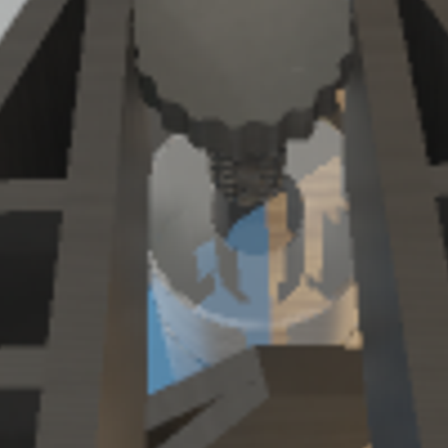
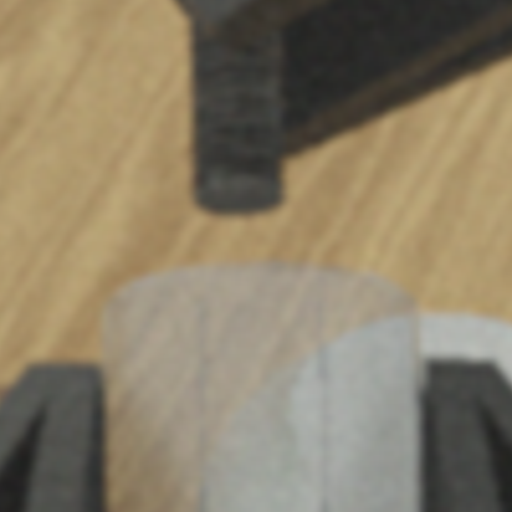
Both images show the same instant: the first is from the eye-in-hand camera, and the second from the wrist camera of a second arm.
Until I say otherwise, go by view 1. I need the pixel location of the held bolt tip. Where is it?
(246, 167)
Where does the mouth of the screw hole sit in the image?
(257, 209)
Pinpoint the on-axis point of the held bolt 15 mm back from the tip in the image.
(243, 72)
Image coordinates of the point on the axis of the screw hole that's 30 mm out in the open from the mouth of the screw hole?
(246, 21)
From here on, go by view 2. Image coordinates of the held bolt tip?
(238, 202)
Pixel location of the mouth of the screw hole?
(261, 306)
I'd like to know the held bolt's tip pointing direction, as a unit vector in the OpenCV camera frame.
[0.03, 0.97, -0.22]
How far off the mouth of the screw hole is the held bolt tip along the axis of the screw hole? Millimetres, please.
5 mm
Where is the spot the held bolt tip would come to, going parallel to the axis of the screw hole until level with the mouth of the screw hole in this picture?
(239, 305)
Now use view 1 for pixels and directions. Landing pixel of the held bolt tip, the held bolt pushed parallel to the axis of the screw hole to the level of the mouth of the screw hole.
(248, 195)
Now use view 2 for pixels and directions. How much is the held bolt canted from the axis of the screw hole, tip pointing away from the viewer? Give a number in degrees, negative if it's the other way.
-1
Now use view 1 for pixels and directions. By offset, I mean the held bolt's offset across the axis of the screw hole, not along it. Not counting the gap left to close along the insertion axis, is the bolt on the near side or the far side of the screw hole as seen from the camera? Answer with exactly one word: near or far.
far
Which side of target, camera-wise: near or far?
Far.
